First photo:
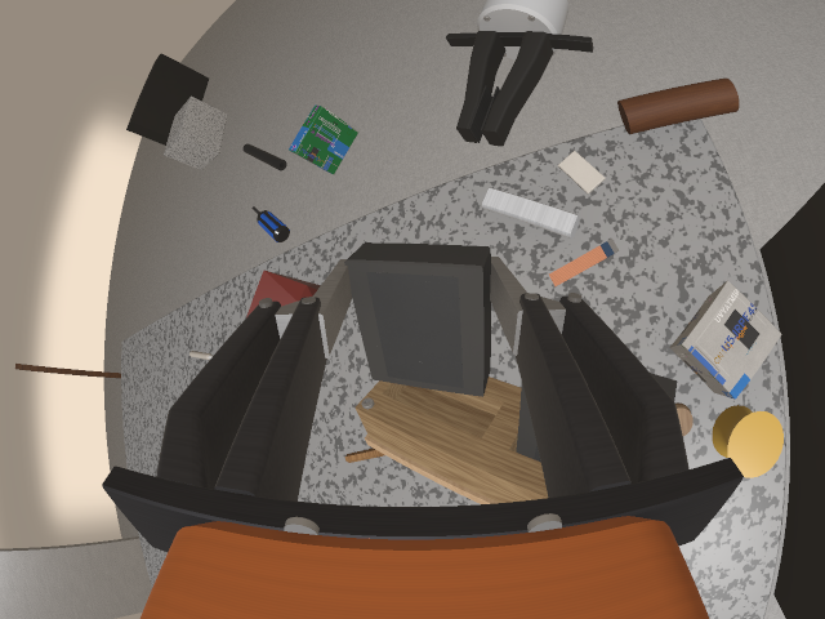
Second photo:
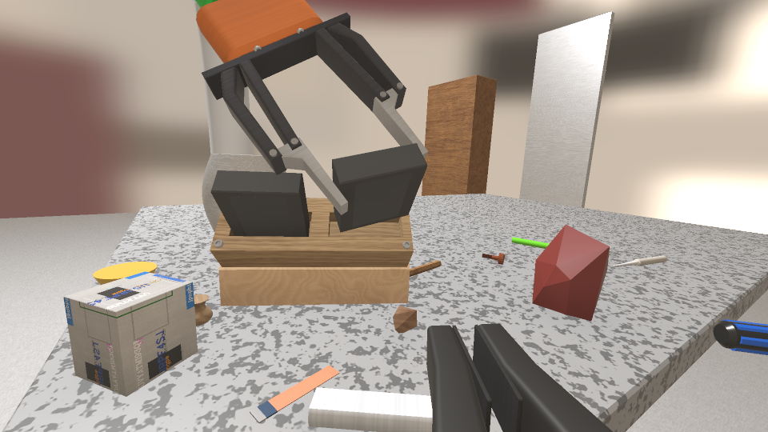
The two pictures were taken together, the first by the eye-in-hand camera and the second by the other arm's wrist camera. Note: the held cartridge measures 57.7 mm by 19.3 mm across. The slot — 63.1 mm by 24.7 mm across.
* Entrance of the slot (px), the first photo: (440, 398)
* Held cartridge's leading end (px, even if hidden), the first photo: (431, 376)
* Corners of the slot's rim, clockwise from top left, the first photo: (406, 365), (503, 402), (481, 438), (381, 393)
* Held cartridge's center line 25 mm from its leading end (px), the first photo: (426, 337)
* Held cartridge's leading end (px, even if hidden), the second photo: (371, 213)
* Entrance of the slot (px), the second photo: (366, 224)
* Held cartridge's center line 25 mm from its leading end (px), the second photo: (374, 197)
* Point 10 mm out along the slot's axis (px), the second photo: (366, 218)
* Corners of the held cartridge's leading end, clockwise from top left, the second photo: (335, 212), (399, 197), (406, 215), (341, 231)
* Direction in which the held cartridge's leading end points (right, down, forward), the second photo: [-0.12, 0.47, 0.87]
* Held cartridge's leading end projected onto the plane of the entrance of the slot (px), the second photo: (369, 224)
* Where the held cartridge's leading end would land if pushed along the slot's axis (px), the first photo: (435, 396)

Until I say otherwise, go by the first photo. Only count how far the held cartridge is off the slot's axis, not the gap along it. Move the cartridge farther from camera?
No

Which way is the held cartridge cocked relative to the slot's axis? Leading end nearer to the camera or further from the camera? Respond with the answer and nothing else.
Nearer

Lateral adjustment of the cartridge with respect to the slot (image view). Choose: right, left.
Right

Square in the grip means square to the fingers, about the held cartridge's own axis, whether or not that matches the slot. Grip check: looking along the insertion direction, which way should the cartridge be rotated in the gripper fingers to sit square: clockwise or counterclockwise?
Counterclockwise

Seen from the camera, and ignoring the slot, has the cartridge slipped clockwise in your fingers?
Yes

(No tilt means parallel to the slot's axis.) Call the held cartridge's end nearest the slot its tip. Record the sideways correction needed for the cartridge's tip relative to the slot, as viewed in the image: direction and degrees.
Right, 4°

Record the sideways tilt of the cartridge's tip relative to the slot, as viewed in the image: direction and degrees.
Left, 4°

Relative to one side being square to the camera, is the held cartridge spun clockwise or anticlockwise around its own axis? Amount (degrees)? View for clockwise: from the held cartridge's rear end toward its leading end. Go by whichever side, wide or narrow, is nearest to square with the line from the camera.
21° clockwise

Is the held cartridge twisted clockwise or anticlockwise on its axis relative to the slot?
Anticlockwise

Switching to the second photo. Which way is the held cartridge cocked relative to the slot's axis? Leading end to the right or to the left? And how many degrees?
1° left
